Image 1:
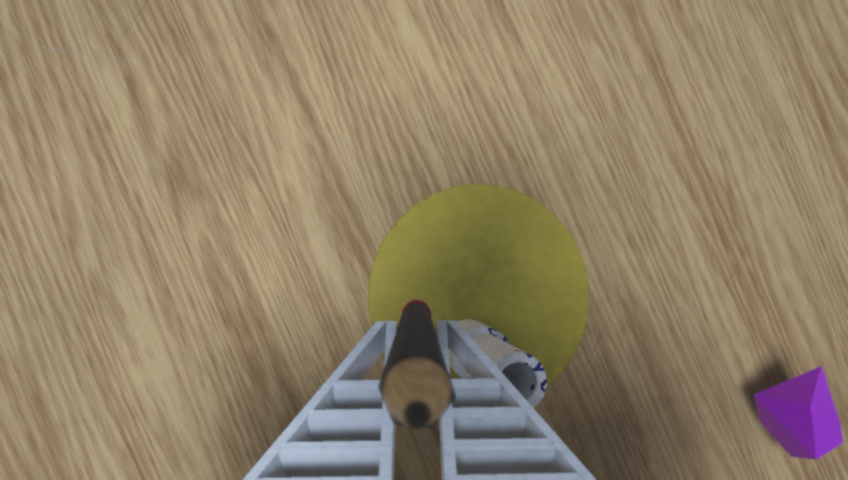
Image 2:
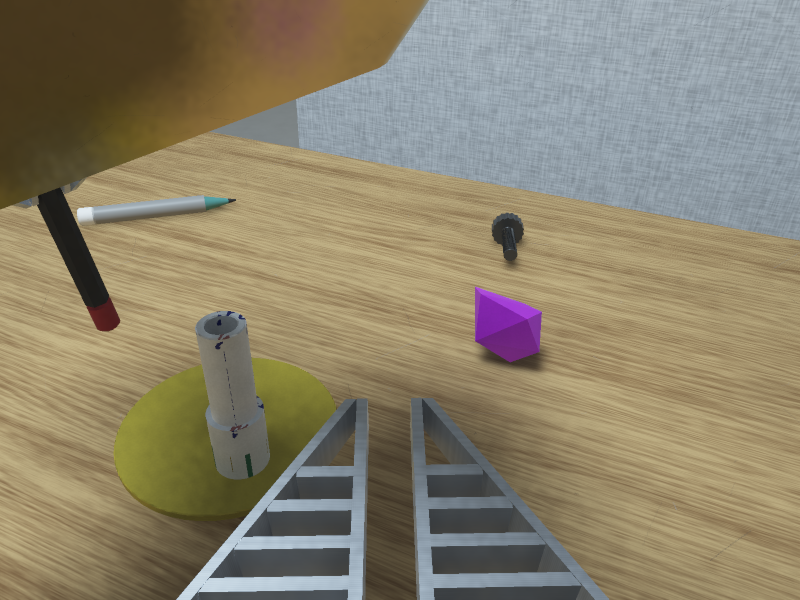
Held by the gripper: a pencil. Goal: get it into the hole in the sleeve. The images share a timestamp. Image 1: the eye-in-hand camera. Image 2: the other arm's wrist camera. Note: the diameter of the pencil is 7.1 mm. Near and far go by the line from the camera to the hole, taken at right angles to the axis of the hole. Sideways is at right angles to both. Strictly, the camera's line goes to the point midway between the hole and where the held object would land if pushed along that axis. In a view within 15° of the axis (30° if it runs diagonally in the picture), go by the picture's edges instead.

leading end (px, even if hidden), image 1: [416, 312]
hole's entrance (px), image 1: [518, 382]
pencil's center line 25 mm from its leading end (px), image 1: [416, 322]
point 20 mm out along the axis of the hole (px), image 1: [545, 402]
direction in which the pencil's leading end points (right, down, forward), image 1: [-0.02, 0.06, 1.00]
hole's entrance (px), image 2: [220, 324]
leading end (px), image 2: [109, 326]
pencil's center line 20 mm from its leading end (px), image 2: [84, 273]
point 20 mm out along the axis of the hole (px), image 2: [211, 269]
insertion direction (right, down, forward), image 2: [-0.03, 0.83, 0.55]
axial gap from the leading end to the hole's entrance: 2 mm
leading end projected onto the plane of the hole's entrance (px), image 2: [111, 331]
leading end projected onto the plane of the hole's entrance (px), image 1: [415, 312]
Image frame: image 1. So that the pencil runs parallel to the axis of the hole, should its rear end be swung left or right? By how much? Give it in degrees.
right, 7 degrees
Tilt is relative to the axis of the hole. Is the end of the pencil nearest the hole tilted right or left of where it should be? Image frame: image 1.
right
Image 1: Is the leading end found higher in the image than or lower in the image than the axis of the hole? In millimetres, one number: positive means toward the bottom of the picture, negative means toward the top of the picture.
-19
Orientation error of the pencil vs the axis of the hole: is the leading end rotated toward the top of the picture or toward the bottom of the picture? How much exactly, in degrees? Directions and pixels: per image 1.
down, 1 degree
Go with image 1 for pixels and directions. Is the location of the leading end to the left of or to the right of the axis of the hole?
left
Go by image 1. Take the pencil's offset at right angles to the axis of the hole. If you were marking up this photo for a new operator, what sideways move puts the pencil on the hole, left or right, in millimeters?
Right, 27 mm
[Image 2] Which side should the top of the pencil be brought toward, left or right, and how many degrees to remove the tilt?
Right, 7°
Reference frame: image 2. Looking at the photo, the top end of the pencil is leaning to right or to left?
left
